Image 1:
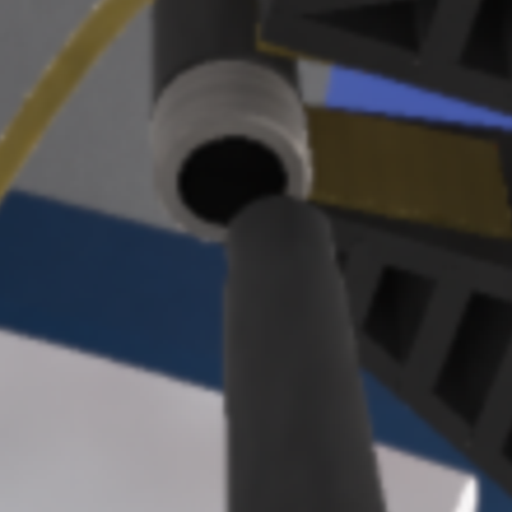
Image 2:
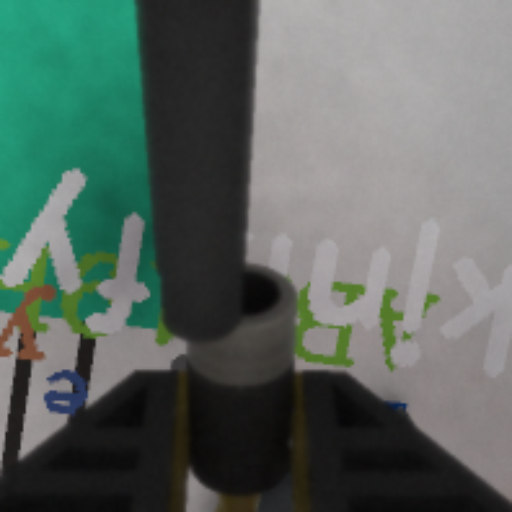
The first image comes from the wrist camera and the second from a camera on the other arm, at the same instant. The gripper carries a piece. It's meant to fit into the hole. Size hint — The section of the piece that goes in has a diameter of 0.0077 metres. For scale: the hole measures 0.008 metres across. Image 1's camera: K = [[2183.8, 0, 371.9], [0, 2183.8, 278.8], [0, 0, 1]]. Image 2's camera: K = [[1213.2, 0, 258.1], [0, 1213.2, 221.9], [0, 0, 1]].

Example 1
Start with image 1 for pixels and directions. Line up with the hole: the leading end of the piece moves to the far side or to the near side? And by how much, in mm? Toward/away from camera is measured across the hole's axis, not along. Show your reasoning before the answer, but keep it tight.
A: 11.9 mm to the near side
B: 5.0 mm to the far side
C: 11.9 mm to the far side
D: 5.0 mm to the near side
Image 1: tip at (279, 237), hole at (232, 182)
Image 2: tip at (201, 318), hole at (241, 292)
Let g be the gap along the axis, d the offset away from image 1's camera, and s the offset to the right in image 1
s ≈ 3.0 mm
In image 1 it looks 4.2 mm out along the axis: 0.57 g + 0.82 d - 0.01 s = 4.2
In image 2 it looks -2.5 mm out along the axis: 0.8 g - 0.19 d - 0.57 s = -2.5
Solving: g = 0.2 mm, d = 5.0 mm
=> D
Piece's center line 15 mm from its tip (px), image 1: (291, 368)
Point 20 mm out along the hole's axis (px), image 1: (244, 359)
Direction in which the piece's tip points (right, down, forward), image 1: [-0.09, -0.60, 0.79]
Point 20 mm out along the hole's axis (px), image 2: (243, 115)
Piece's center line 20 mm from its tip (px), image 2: (199, 138)
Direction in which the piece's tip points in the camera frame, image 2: [-0.02, 0.84, 0.55]
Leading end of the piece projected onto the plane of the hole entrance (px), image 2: (201, 320)
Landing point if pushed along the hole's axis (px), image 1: (279, 236)
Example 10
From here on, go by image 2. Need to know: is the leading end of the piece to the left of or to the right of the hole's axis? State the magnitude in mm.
3.9 mm left
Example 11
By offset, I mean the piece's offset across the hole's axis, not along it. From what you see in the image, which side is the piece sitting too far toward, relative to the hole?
The left
